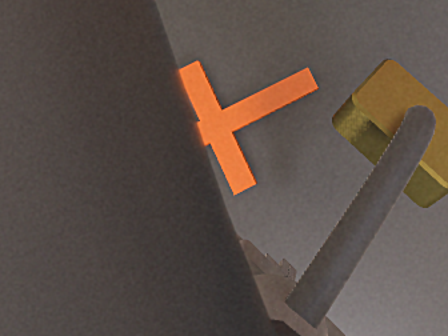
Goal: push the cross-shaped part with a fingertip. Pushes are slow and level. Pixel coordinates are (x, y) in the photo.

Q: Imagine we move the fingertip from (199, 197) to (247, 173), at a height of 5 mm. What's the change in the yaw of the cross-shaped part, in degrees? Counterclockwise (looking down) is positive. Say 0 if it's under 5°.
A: 16
